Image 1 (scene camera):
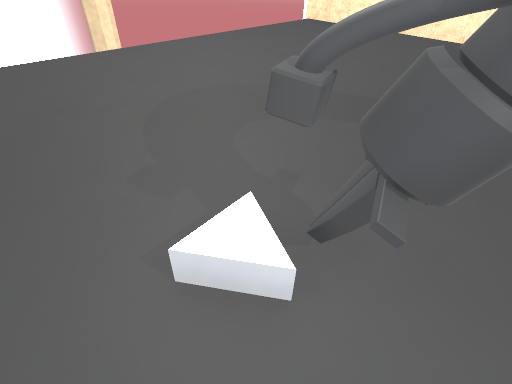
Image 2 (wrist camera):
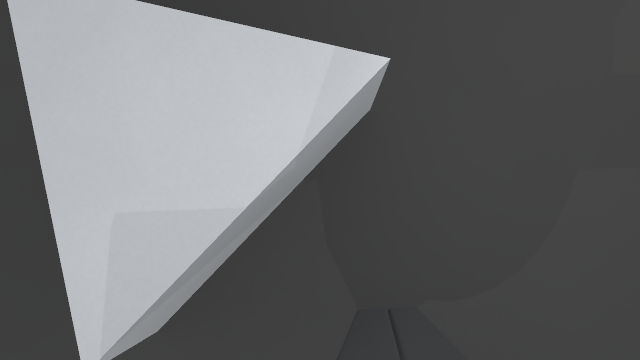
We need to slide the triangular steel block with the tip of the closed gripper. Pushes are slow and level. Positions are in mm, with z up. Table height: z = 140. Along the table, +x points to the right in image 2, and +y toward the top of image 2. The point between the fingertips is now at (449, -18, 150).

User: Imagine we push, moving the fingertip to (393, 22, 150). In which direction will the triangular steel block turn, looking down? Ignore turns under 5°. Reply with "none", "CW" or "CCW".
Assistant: CW

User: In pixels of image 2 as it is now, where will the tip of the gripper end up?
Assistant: (141, 153)

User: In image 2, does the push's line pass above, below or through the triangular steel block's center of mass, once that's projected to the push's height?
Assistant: Below it

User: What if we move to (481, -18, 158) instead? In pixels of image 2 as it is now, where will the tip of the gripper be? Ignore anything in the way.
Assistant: (551, 339)

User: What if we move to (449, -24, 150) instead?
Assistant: (386, 358)
